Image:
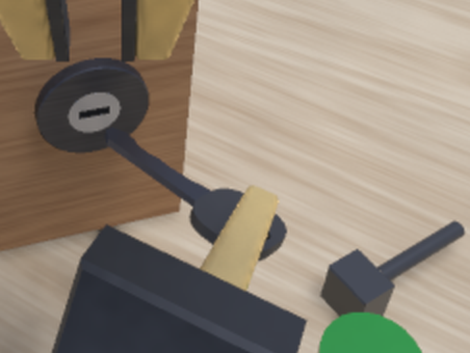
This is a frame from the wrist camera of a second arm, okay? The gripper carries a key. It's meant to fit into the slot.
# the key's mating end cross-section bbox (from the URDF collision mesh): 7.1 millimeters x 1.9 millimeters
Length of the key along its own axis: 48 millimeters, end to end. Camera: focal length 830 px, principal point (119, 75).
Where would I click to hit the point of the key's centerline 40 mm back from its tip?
(243, 226)
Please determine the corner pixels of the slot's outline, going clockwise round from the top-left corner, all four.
(78, 111), (109, 105), (109, 113), (79, 119)
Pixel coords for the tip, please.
(108, 131)
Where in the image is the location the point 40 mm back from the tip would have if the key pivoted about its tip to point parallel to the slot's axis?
(160, 267)
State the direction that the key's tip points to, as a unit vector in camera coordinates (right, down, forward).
[-0.73, -0.48, 0.50]
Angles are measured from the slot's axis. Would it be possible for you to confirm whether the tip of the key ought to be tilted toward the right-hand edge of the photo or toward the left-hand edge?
It ought to be tilted toward the right-hand edge.
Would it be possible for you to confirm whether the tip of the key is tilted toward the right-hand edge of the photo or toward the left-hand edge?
It is tilted toward the left-hand edge.
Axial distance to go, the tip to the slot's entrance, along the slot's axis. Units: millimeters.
8.1 mm
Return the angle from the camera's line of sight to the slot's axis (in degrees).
46°
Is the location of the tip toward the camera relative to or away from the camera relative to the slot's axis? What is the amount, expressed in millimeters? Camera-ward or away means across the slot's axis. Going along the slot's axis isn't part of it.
toward, 0.6 mm
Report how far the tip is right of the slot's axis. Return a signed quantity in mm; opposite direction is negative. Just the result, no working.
1.5
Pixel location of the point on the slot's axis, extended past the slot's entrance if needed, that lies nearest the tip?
(103, 135)
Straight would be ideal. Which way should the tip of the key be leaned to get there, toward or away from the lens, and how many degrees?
Away from the lens, 10°
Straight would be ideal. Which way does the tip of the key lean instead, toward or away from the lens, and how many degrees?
Toward the lens, 10°
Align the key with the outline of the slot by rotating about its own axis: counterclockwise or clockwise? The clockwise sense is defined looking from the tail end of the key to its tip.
counterclockwise
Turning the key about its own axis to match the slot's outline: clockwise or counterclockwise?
counterclockwise
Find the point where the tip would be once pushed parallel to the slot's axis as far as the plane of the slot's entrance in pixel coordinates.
(99, 108)
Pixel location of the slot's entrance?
(94, 112)
